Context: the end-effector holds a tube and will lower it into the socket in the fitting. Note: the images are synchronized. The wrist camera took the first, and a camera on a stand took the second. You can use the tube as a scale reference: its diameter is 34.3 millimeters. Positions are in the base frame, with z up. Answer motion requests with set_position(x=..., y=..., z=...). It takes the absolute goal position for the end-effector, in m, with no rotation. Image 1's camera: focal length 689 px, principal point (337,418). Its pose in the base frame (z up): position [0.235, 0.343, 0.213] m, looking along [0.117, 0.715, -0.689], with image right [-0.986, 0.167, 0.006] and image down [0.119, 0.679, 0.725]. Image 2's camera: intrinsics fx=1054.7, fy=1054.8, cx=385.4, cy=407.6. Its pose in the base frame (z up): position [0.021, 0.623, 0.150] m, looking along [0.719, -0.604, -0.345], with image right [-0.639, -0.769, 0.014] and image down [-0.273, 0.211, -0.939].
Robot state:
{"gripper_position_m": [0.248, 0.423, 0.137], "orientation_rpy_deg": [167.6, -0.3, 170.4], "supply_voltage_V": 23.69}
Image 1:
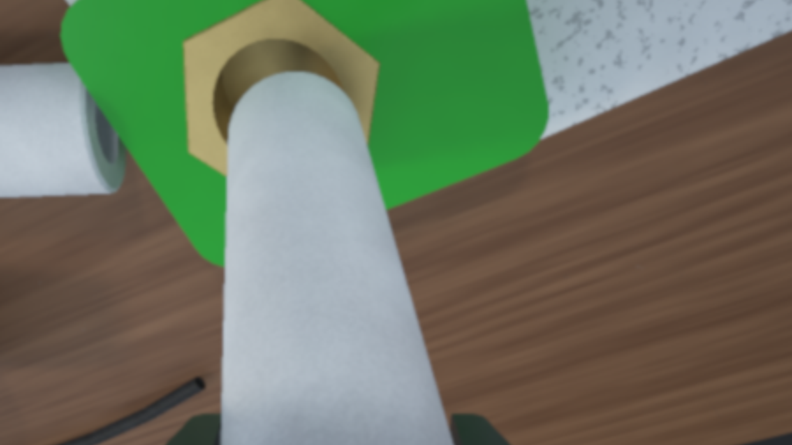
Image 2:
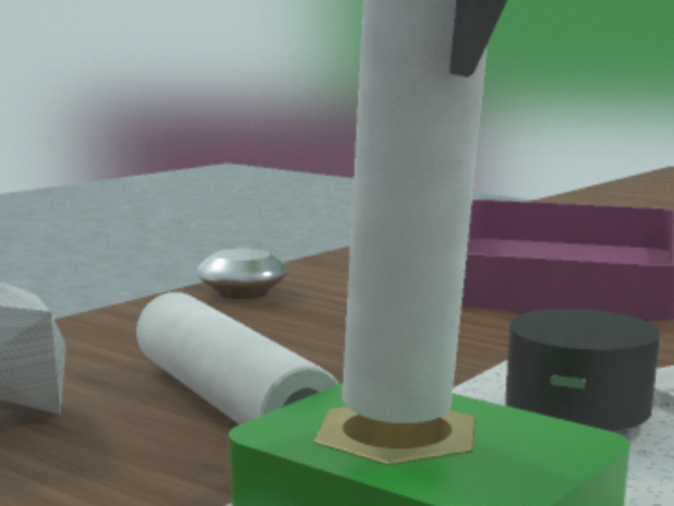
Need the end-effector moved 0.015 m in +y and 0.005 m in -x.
set_position(x=0.243, y=0.438, z=0.137)

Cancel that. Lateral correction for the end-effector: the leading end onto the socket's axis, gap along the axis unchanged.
set_position(x=0.252, y=0.419, z=0.137)
